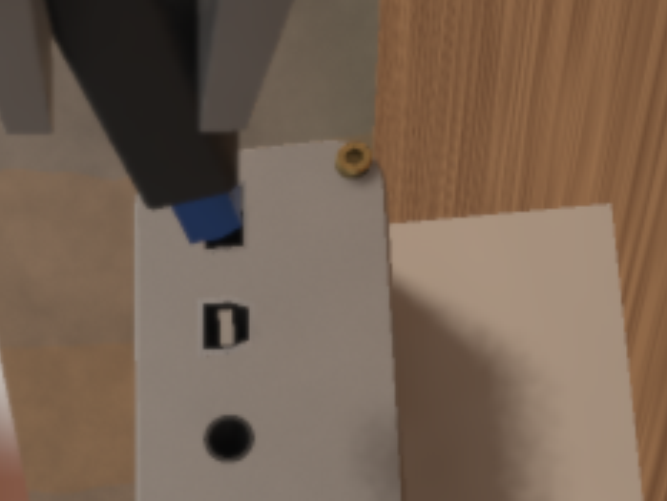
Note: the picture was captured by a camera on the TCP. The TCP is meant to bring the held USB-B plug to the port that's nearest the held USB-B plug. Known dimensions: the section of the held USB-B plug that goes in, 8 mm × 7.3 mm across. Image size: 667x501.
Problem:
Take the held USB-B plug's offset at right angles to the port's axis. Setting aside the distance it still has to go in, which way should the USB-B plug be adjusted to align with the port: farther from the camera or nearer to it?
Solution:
Nearer
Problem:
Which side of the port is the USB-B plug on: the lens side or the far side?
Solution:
the far side
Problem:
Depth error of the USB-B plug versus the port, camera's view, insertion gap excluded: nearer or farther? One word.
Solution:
farther
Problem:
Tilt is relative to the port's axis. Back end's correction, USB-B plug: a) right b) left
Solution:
a
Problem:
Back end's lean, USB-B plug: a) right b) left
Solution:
b
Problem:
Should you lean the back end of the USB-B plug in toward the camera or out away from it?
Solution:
toward
